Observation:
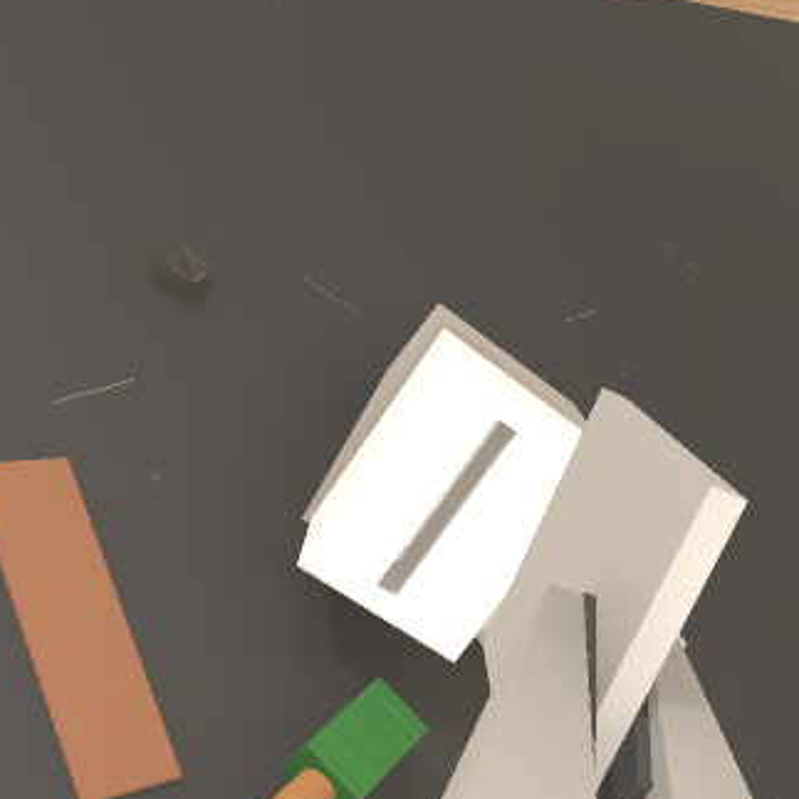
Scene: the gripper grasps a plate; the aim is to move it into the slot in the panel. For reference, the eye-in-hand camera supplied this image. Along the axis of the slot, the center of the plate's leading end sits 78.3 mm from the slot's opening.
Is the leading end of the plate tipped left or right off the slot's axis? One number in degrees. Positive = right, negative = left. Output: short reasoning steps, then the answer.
Leading end at [552, 525]
50 mm back along its center line: [597, 622]
If it were straight, that would be at [594, 629]
The difference has a component of 2.5 px right
At about 7.18 px/mm, that's 2.5 / 7.18 = 0.3 mm
Its rear end leans asin(0.3 / 50) = 0° that way
Final answer: 0

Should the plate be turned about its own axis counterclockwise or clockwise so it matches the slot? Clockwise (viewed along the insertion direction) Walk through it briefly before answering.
Across its leading end, its midline runs from [494, 648] to [614, 392]
Matched to the slot, that would run from [469, 635] to [640, 408]
So it's rolled about 12° counterclockwise
Final answer: Clockwise

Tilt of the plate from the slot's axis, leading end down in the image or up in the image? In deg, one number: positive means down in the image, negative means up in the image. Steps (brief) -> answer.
Leading end at [552, 525]
50 mm back along its center line: [597, 622]
If it were straight, that would be at [594, 629]
The difference has a component of 6.9 px up in the image
At about 6.71 px/mm, that's 6.9 / 6.71 = 1.0 mm
Its rear end leans asin(1.0 / 50) = 1° that way, so its leading end points down in the image
Final answer: +1

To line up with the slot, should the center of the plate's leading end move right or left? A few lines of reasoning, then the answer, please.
Leading end at [552, 525], slot at [445, 510]
Gap along the axis ≈ 78.3 mm
Pushed straight in, it lands at [515, 433]
Its miss has a component of 72.6 px right
Scale that way ≈ 4.0 px/mm
Offset = 72.6 / 4.0 = 18.2 mm
Final answer: Left

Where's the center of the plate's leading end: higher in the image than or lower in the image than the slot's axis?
Higher

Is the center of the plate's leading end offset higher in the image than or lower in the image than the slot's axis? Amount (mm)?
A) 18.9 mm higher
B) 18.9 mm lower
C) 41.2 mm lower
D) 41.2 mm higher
A

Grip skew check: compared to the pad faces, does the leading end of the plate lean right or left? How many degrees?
1° left
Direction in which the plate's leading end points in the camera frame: [-0.15, -0.35, 0.92]
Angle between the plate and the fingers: 19°
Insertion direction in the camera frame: [-0.14, -0.37, 0.92]
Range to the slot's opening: 27.3 cm
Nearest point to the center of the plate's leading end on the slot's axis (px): [456, 626]
